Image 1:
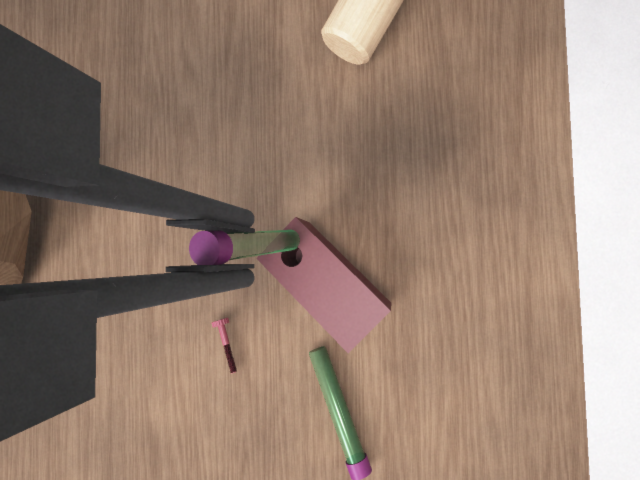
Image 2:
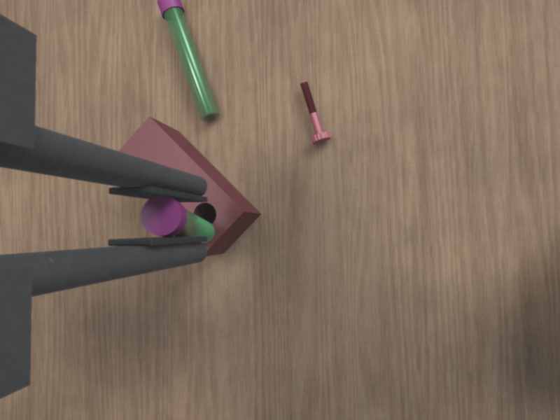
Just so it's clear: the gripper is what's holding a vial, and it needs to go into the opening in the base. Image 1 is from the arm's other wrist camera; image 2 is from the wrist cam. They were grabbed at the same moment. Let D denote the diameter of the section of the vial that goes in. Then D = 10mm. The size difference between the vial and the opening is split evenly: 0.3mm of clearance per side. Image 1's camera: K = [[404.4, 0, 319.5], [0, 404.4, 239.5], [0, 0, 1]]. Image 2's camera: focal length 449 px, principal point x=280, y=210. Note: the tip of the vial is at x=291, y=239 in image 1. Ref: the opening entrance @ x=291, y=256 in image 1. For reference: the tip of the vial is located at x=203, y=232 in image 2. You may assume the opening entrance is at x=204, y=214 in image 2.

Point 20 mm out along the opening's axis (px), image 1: x=280, y=256
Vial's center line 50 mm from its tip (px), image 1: x=233, y=245
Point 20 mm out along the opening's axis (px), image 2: x=186, y=213
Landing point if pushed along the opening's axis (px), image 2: x=204, y=232
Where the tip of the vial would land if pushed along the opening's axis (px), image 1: x=291, y=239

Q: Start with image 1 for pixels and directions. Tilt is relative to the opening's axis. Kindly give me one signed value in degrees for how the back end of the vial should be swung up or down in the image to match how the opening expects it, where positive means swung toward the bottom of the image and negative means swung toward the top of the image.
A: -5°

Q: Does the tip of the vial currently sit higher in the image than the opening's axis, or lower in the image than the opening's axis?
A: Higher

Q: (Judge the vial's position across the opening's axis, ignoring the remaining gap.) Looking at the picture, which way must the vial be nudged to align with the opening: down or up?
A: Down

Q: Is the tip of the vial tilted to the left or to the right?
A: The tip is tilted to the right.

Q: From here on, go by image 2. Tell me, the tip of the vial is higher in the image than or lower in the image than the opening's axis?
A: Lower

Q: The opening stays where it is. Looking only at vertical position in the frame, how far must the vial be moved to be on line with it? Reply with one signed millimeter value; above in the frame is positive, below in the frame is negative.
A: +7.8 mm

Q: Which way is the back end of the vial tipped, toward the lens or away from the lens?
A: Toward the lens

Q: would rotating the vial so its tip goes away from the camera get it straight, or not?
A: no
